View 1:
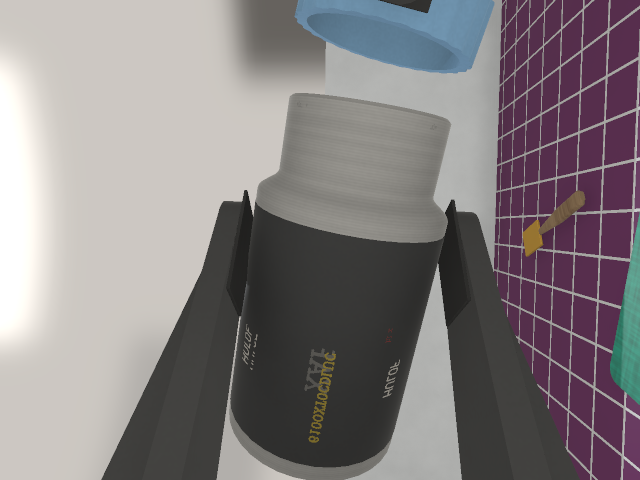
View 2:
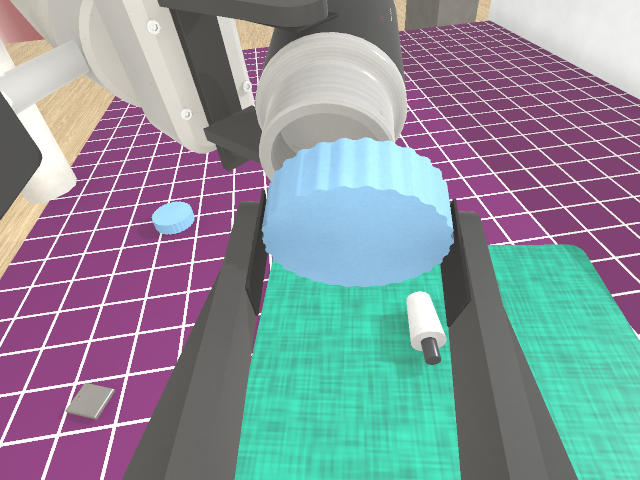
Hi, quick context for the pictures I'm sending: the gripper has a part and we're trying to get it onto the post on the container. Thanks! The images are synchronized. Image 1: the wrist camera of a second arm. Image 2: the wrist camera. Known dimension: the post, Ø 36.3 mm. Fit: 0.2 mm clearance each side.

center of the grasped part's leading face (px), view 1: (382, 44)
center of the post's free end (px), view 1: (369, 108)
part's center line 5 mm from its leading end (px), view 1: (389, 22)
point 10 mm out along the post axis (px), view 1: (378, 60)
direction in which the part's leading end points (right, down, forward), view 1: [-0.27, 0.92, 0.27]
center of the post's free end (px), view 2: (326, 161)
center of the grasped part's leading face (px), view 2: (356, 203)
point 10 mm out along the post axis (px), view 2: (324, 188)
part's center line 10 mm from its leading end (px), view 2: (355, 238)
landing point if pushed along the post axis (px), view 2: (356, 162)
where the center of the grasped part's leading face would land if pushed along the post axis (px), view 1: (369, 110)

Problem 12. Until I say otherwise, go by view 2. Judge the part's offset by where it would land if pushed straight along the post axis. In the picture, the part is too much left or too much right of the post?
Too much right

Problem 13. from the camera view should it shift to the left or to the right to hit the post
to the left

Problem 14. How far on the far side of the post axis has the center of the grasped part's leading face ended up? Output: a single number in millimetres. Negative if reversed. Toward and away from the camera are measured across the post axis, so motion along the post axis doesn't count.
-0.3

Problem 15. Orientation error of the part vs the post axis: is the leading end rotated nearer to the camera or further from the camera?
nearer

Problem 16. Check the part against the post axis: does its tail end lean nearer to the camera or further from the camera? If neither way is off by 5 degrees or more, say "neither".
further
